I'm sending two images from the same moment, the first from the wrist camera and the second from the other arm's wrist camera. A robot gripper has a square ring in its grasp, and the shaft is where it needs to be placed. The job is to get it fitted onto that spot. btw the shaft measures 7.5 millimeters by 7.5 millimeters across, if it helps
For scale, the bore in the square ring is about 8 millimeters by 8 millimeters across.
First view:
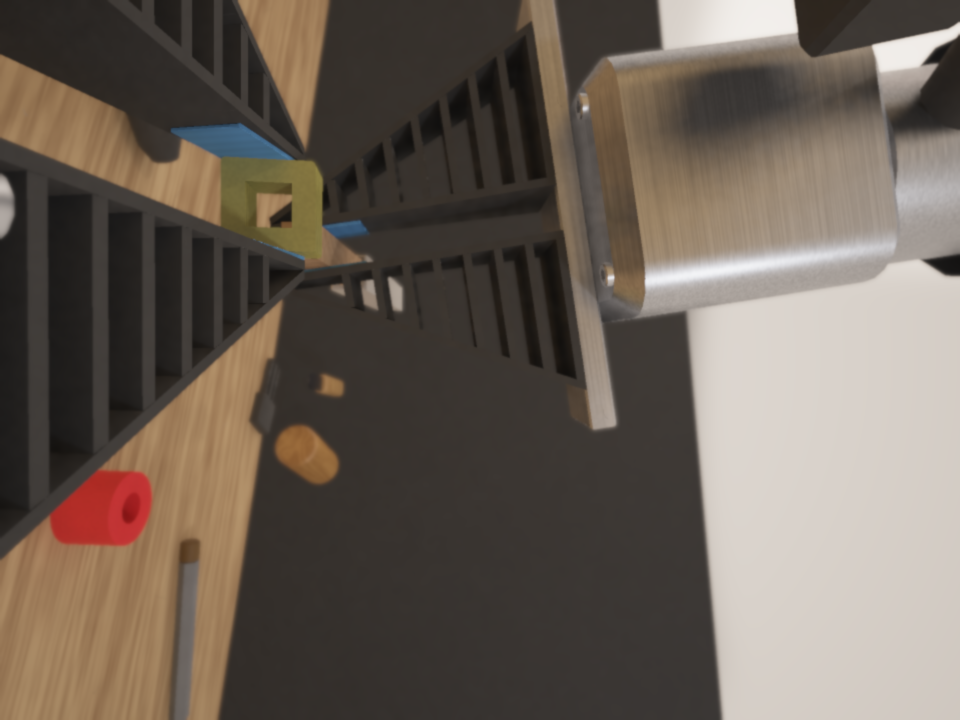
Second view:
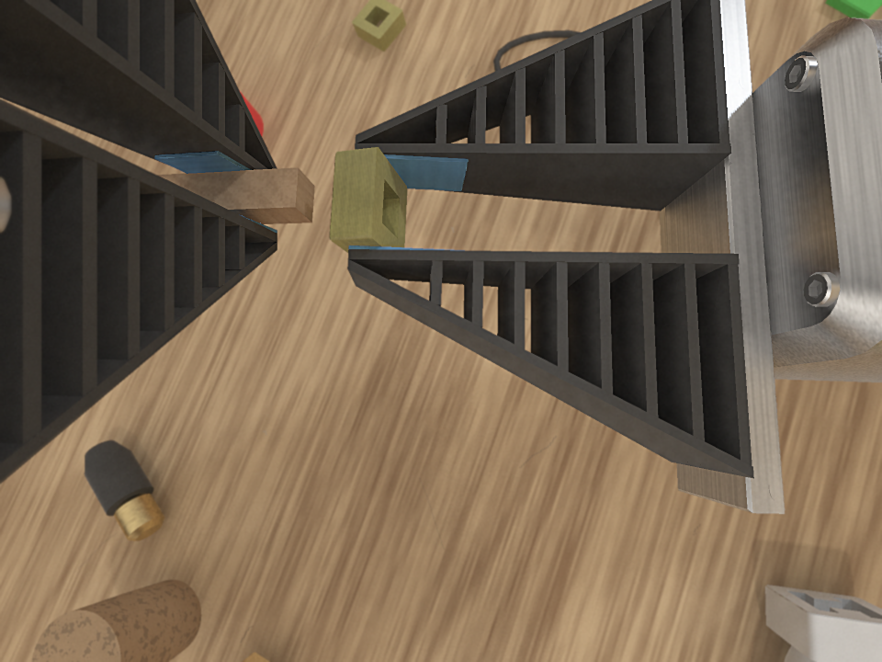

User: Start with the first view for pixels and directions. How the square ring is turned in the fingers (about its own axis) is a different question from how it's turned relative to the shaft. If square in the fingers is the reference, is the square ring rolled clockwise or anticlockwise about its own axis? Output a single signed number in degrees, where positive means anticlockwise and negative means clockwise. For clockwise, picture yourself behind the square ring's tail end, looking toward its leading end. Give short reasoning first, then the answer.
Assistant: Across its leading end, its midline runs from (234, 213) to (322, 217)
Square in the fingers, that would run from (234, 213) to (322, 217)
So it's rolled about 0°
Answer: 0
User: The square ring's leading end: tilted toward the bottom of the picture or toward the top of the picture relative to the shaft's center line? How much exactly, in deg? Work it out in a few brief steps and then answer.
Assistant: Leading end at (278, 215)
10 mm back along its center line: (265, 201)
If it were straight, that would be at (259, 201)
The difference has a component of 0.3 px toward the top of the picture
At about 5.8 px/mm, that's 0.3 / 5.8 = 0.1 mm
Its tail end leans asin(0.1 / 10) = 1° that way, so its leading end points toward the bottom of the picture
Answer: 1° down
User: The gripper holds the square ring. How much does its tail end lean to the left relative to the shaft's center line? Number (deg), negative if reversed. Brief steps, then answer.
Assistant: Leading end at (278, 215)
10 mm back along its center line: (265, 201)
If it were straight, that would be at (259, 201)
The difference has a component of 6.1 px to the right
At about 5.82 px/mm, that's 6.1 / 5.82 = 1.0 mm
Its tail end leans asin(1.0 / 10) = 6° that way, so its leading end points to the left
Answer: -6
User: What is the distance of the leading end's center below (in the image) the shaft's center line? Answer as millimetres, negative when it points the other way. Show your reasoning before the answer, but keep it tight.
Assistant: Leading end at (278, 215), shaft at (299, 240)
Gap along the axis ≈ 8.7 mm
Pushed straight on, it lands at (293, 225)
Its miss has a component of 14.8 px toward the top of the picture
Scale that way ≈ 4.84 px/mm
Offset = 14.8 / 4.84 = 3.1 mm
Answer: -3.1
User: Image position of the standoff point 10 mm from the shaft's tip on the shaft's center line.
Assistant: (283, 230)
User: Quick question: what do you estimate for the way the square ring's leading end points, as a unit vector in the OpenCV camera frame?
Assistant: [-0.13, -0.02, 0.99]
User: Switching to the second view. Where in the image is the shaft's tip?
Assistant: (305, 196)
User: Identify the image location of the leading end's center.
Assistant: (351, 212)
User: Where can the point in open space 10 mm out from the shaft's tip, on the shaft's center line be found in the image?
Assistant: (357, 194)
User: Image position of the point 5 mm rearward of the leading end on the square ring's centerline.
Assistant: (377, 210)
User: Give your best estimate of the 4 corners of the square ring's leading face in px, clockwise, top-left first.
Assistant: (334, 149), (371, 190), (366, 267), (328, 240)
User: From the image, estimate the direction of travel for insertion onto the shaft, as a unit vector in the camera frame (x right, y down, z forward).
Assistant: [-0.99, 0.00, 0.16]
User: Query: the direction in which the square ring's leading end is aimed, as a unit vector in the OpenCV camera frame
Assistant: [-0.97, 0.01, 0.26]
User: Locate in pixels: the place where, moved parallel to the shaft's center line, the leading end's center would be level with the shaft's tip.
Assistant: (307, 214)
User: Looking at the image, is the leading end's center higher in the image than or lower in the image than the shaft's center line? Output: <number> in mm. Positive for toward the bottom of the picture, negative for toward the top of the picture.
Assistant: 3.3
